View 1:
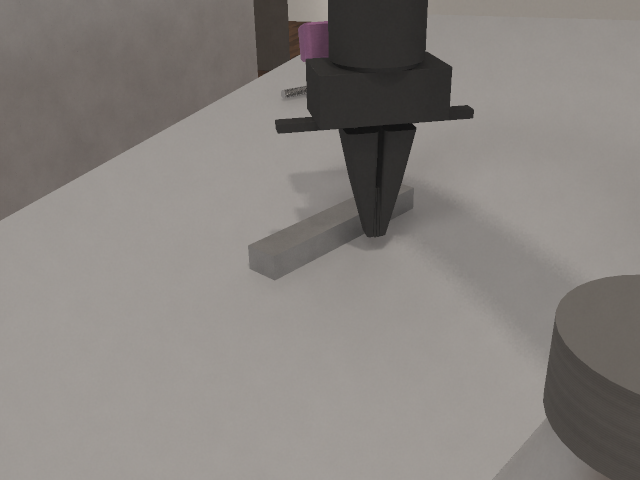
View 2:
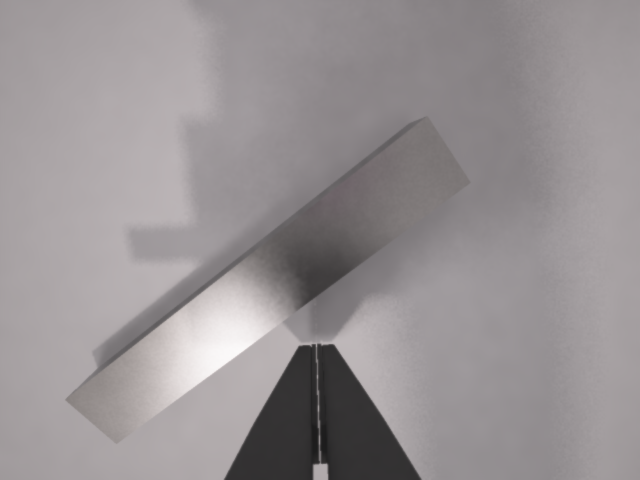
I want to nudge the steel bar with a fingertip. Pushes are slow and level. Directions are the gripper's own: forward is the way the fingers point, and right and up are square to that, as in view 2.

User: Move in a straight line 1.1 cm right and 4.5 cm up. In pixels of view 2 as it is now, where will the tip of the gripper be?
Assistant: [350, 226]

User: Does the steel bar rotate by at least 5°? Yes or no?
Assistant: Yes

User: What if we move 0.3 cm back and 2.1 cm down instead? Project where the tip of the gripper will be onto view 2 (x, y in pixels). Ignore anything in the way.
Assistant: [318, 419]

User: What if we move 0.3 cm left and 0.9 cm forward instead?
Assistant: [308, 344]
